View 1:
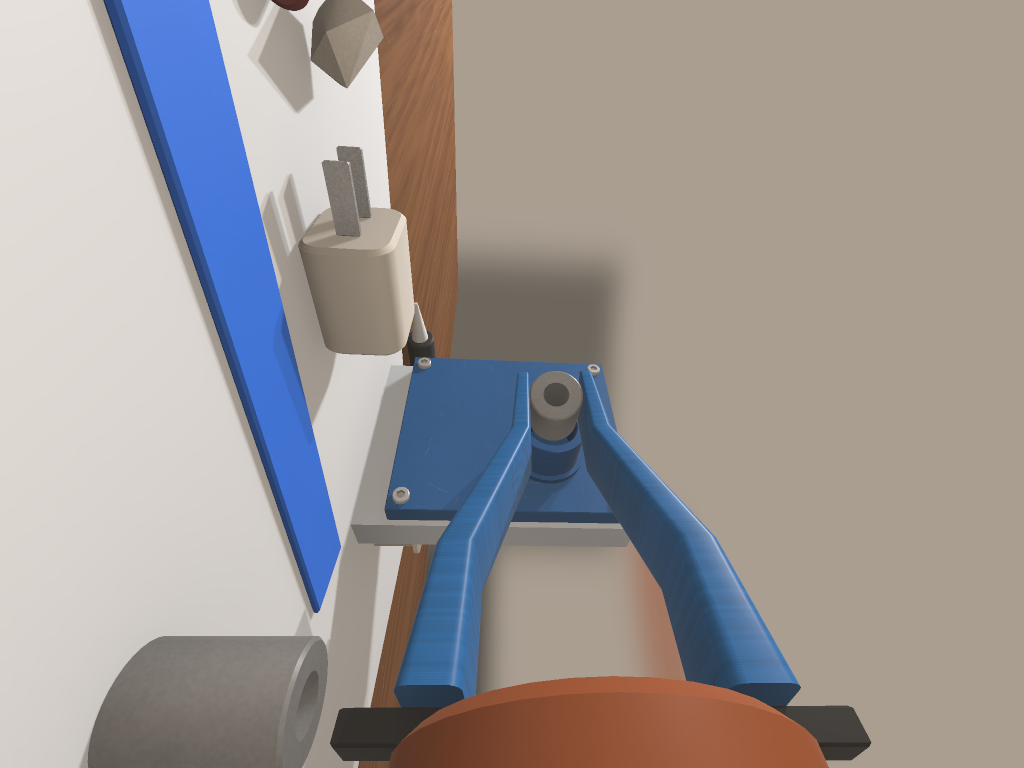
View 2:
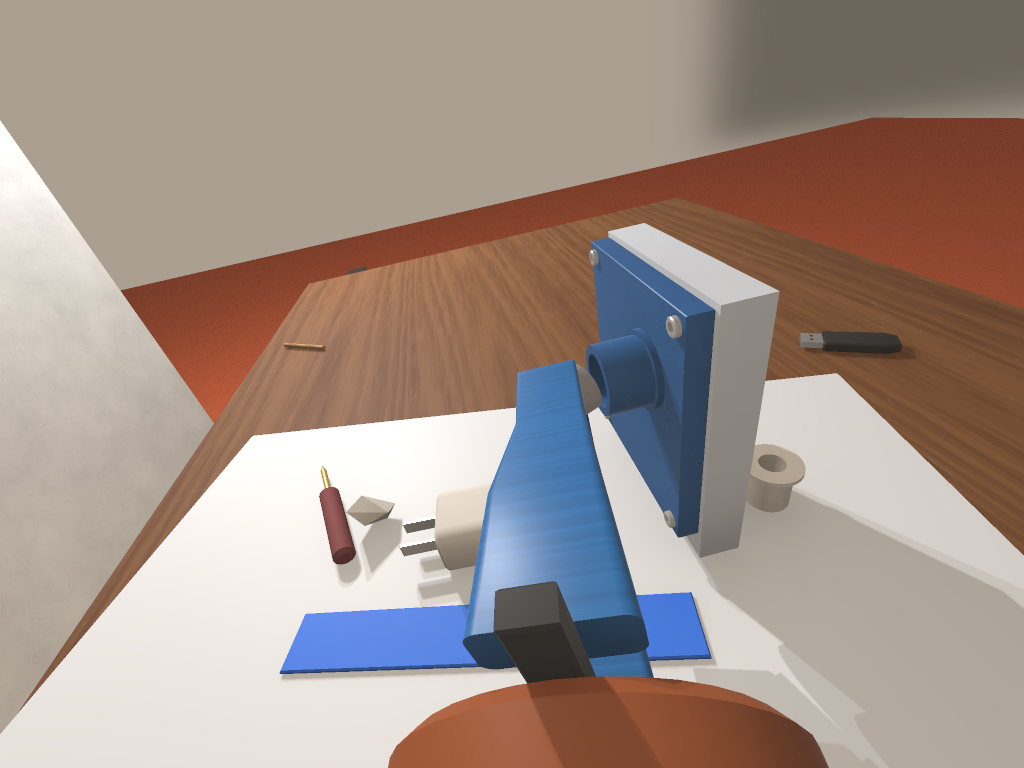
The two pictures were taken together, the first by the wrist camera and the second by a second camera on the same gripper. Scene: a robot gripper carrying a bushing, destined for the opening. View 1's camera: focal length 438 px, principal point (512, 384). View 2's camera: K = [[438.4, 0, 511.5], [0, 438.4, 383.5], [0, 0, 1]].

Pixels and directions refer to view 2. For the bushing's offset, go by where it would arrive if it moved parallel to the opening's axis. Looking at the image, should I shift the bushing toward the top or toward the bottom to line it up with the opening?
Shift it toward the top of the image.

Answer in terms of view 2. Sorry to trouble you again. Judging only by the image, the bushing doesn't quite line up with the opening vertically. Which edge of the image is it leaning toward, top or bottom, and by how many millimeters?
Bottom, 0.8 mm

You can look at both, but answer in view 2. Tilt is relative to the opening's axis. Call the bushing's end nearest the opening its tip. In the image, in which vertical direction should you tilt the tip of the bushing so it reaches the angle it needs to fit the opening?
Down

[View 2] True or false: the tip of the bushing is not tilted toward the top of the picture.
False

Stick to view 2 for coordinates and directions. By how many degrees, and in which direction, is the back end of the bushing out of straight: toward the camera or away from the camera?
13°, toward the camera

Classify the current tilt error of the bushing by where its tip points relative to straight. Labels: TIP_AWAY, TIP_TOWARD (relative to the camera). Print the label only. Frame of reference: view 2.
TIP_AWAY
